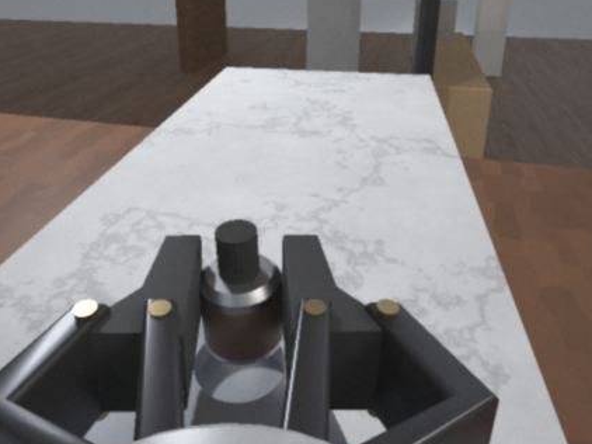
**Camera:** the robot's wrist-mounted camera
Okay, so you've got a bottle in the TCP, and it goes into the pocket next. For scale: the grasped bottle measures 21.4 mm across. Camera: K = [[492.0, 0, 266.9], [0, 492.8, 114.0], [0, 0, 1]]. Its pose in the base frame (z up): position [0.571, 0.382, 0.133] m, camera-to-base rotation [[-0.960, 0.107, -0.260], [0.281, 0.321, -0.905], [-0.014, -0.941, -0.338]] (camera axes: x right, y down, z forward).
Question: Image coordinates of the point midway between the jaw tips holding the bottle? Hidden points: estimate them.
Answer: (242, 268)

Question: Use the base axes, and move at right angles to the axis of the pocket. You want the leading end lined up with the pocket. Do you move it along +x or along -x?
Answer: +x

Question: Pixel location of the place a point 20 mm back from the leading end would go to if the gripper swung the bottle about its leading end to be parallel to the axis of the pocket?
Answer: (242, 277)

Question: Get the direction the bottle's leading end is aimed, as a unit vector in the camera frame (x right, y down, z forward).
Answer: [0.05, 0.94, 0.34]

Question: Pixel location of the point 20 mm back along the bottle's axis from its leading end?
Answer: (239, 277)

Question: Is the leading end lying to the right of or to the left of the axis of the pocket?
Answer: Right

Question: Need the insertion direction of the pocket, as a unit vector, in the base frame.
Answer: [0.00, 0.00, -1.00]

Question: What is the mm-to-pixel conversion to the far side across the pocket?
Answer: 3.0

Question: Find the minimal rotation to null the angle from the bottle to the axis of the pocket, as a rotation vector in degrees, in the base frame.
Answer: [-1, -2, 0]

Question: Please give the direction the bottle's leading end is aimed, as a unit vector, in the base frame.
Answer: [-0.04, 0.01, -1.00]

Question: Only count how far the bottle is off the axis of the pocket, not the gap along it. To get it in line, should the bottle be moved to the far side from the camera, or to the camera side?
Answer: To the camera side, 1 mm.

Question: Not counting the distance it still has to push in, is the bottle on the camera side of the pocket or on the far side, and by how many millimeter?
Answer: On the far side, 1 mm.

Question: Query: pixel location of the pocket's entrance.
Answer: (239, 362)

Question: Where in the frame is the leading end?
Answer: (244, 338)

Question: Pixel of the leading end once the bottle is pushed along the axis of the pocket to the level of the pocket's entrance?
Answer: (245, 357)
